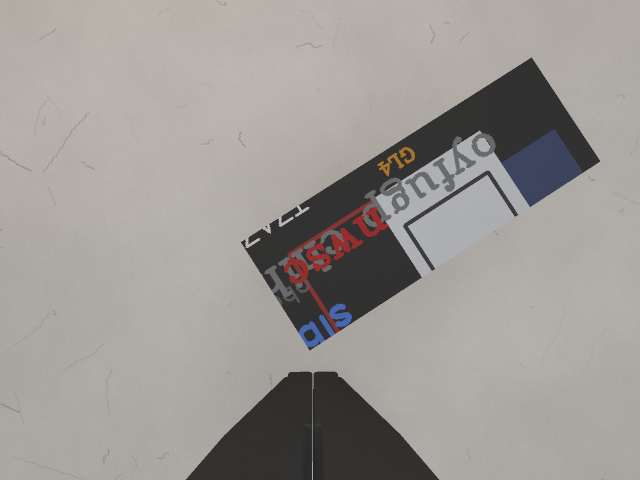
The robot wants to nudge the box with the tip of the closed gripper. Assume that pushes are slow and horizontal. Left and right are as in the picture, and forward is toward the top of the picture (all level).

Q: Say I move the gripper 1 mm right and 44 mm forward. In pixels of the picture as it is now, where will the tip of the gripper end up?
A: [316, 258]

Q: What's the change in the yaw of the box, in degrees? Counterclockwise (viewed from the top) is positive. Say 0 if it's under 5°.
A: -22

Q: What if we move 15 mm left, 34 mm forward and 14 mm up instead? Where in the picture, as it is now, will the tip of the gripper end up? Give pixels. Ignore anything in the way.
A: [260, 296]

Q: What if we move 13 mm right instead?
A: [353, 396]
